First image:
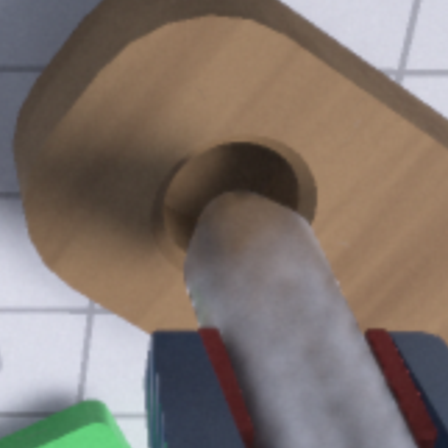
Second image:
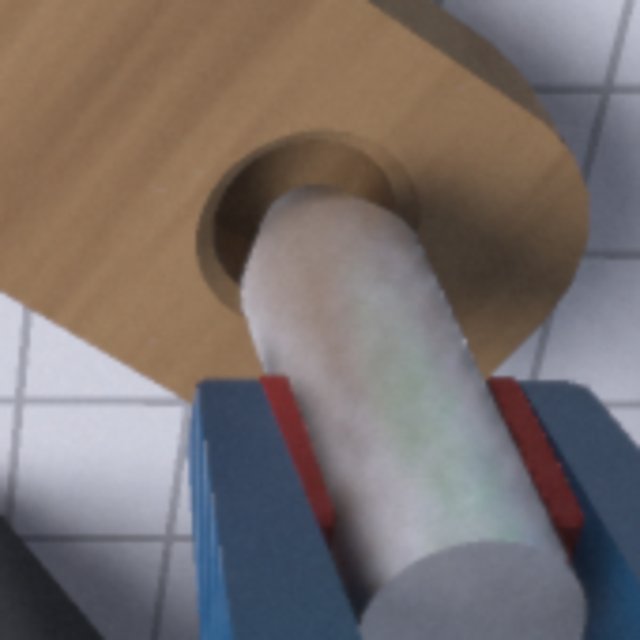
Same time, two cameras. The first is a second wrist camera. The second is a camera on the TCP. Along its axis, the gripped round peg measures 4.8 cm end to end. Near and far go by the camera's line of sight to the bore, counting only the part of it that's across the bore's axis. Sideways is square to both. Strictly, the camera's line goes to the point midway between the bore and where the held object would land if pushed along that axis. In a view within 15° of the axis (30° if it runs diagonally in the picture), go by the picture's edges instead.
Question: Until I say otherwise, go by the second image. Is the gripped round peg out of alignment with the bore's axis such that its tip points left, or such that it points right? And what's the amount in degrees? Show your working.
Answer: Tip at (311, 230)
30 mm back along its center line: (402, 458)
If it were straight, that would be at (402, 456)
The difference has a component of 0.7 px left
At about 16.22 px/mm, that's 0.7 / 16.22 = 0.0 mm
Its tail end leans asin(0.0 / 30) = 0° that way
Answer: 0°

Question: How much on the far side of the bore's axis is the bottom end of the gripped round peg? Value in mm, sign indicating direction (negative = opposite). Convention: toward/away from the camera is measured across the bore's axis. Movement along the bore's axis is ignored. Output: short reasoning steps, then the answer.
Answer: The second image: tip at (311, 230), bore at (307, 232)
The first image: tip at (235, 224), bore at (233, 210)
Let g be the gap along the axis, d the offset away from the second image's camera, and s the offset to the right in the second image
s ≈ 0.4 mm
In the second image it looks 0.0 mm out along the axis: 0.52 g + 0.85 d = 0.0
In the first image it looks 1.4 mm out along the axis: 0.51 g - 0.86 d - 0.01 s = 1.4
Solving: g = 1.4 mm, d = -0.8 mm
Answer: -0.8

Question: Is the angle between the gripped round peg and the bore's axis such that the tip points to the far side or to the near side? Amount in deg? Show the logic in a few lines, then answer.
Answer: If it were straight, the gripped round peg would be seen about 31° from end-on
It's seen about 32° from end-on
Its tail end leans 32 - 31 = 1° to the far side, so its tip points to the near side
Answer: 1° to the near side
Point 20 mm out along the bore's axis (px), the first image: (275, 314)
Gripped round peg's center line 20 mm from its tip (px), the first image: (277, 329)
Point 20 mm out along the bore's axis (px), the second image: (363, 374)
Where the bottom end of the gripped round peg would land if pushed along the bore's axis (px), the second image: (308, 221)
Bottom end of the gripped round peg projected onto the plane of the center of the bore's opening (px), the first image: (232, 218)

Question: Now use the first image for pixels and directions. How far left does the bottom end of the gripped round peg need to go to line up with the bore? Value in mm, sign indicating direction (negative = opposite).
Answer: -0.4
